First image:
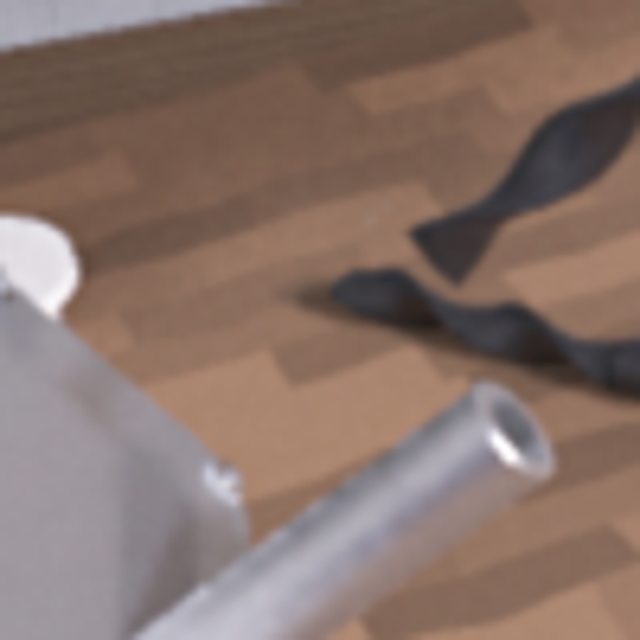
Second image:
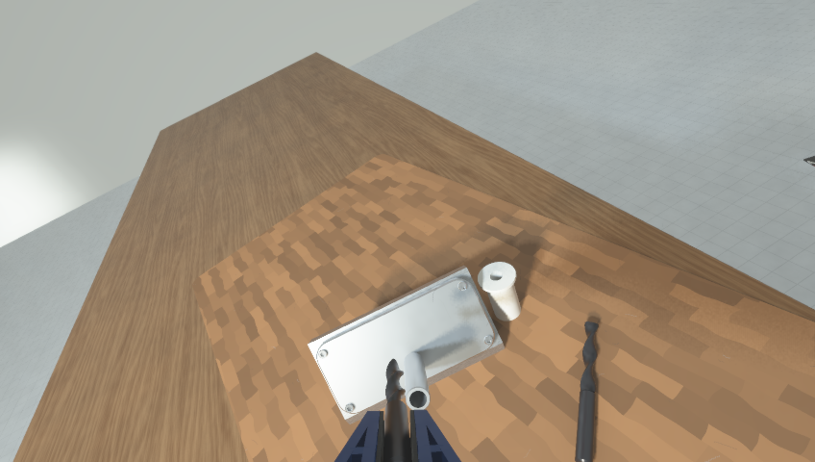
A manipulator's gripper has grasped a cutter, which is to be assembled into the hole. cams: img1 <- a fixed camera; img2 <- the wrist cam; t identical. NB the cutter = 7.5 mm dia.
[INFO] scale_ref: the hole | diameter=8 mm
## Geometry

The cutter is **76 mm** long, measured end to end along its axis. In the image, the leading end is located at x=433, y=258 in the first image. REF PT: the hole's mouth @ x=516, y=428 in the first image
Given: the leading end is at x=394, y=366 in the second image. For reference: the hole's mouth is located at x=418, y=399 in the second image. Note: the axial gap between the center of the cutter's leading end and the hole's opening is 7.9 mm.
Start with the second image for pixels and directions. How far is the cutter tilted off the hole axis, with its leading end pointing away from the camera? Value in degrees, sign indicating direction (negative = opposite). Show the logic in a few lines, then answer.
If it were straight, the cutter would be seen about 20° from end-on
It's seen about 19° from end-on
Its rear end leans 20 - 19 = 1° toward the camera, so its leading end points away from the camera
So: 1
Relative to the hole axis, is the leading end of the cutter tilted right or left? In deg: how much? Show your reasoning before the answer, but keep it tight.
Leading end at x=394, y=366
50 mm back along its center line: x=396, y=421
If it were straight, that would be at x=393, y=425
The difference has a component of 2.9 px right
At about 3.22 px/mm, that's 2.9 / 3.22 = 0.9 mm
Its rear end leans asin(0.9 / 50) = 1° that way, so its leading end points left
So: 1° left
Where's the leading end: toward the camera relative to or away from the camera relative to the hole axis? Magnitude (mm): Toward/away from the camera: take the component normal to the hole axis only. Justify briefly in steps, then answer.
The second image: leading end at x=394, y=366, hole at x=418, y=399
The first image: leading end at x=433, y=258, hole at x=516, y=428
Let g be the gap along the axis, d the offset away from the second image's camera, and s the offset to the right in the second image
s ≈ -9.5 mm
In the second image it looks -14.1 mm out along the axis: 0.41 g + 0.91 d + 0.05 s = -14.1
In the first image it looks 3.3 mm out along the axis: 0.93 g + 0.04 d + 0.36 s = 3.3
Solving: g = 8.0 mm, d = -18.6 mm
So: 18.6 mm toward
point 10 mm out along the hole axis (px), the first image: x=594, y=370
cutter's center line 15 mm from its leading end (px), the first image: x=552, y=164
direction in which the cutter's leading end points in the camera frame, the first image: [-0.79, 0.57, 0.23]
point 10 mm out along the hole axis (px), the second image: x=419, y=409
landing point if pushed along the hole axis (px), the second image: x=394, y=360
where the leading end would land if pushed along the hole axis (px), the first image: x=370, y=305
